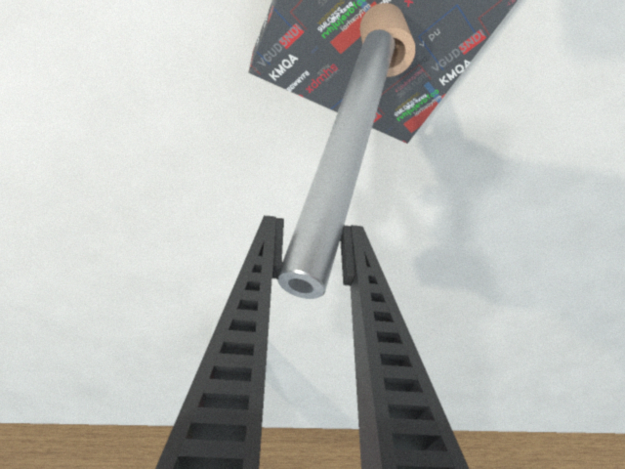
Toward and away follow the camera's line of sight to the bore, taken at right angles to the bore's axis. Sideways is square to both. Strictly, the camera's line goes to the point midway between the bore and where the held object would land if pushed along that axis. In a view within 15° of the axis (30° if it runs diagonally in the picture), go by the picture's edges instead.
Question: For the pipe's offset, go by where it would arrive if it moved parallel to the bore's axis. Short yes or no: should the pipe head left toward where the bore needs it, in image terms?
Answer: No
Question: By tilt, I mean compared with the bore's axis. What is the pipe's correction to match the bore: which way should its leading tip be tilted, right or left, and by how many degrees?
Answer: Left, 16.4 degrees
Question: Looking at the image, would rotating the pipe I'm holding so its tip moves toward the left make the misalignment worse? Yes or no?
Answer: No
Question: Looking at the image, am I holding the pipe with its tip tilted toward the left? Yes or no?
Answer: No
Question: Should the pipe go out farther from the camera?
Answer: Yes
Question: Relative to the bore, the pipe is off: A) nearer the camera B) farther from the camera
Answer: A
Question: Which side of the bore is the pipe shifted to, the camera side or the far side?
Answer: The camera side, 7 mm.
